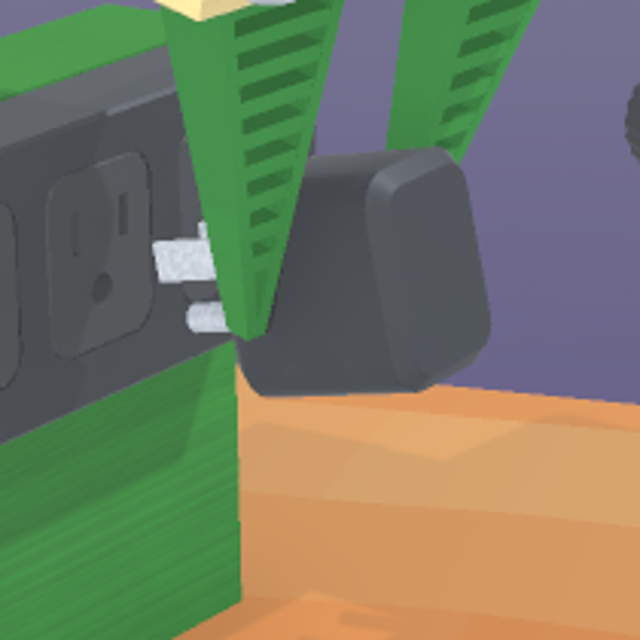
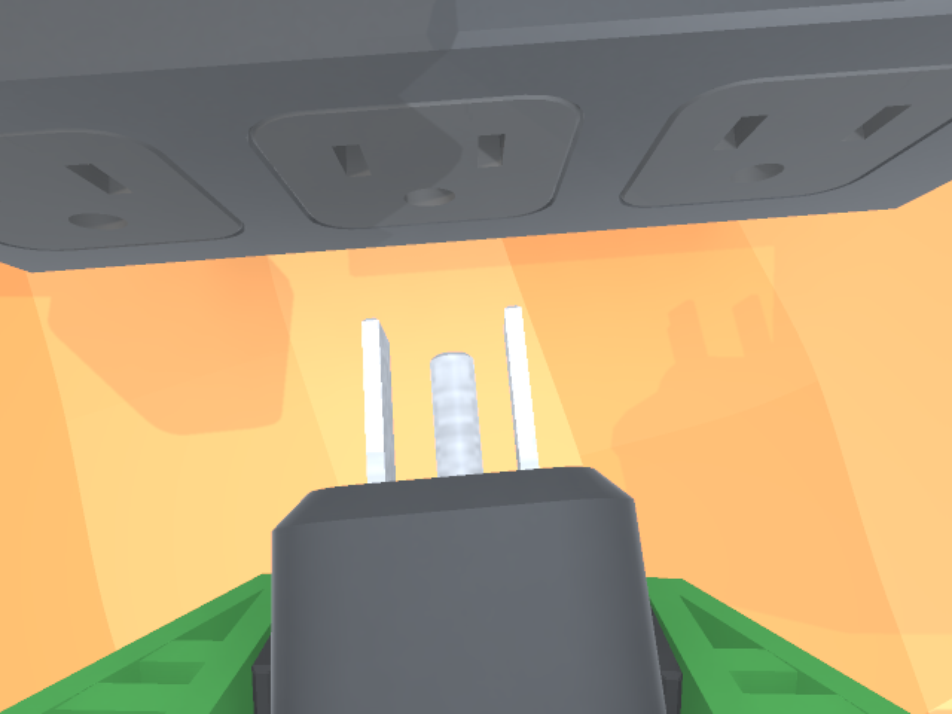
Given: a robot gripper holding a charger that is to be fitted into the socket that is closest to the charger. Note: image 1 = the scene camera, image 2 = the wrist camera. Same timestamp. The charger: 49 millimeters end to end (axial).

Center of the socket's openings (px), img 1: (101, 255)
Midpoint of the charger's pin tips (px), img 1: (186, 282)
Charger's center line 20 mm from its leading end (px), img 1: (288, 276)
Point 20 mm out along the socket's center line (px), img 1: (202, 273)
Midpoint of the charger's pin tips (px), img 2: (447, 339)
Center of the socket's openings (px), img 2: (425, 177)
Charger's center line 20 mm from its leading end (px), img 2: (463, 545)
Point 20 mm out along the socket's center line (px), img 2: (440, 377)
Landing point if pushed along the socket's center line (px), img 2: (436, 185)
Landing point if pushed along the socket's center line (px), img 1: (105, 267)
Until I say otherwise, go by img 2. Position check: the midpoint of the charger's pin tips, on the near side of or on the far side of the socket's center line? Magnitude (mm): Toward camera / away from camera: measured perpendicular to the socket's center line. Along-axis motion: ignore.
Far side, 2 mm
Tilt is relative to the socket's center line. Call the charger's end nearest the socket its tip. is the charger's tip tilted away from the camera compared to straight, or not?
yes
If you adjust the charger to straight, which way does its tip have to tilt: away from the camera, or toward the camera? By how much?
Toward the camera, 11 degrees
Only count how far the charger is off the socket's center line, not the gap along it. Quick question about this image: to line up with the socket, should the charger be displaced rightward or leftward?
It should be displaced leftward.
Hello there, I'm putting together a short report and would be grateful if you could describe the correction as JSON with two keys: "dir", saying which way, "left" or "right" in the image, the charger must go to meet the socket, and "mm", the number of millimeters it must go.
{"dir": "left", "mm": 1}
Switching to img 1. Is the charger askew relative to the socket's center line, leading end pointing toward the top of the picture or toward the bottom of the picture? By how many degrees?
Down, 11°
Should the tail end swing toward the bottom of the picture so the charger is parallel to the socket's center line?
Yes
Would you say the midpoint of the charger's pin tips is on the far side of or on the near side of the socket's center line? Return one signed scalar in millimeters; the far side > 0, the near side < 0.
+2
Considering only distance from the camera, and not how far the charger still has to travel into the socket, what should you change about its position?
Move it closer to the camera
